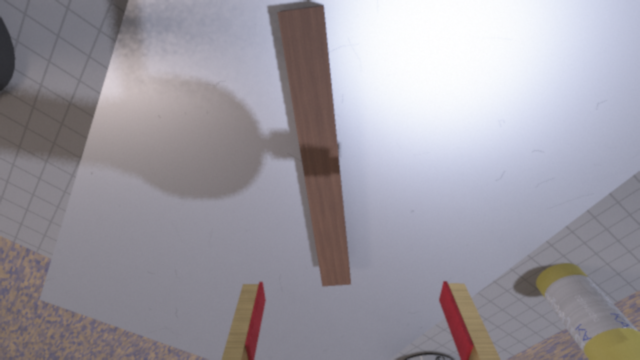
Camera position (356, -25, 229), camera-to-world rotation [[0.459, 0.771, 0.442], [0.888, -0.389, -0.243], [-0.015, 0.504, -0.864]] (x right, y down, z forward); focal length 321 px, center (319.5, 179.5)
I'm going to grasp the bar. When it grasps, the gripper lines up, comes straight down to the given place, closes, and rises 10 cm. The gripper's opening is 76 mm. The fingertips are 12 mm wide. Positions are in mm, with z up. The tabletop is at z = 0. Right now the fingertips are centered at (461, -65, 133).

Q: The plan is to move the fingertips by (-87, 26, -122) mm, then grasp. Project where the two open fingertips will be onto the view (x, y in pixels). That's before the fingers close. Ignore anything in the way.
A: (258, 34) and (380, 32)

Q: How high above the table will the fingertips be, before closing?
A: 10 mm

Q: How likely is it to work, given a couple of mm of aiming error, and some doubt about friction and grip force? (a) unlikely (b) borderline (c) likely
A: c
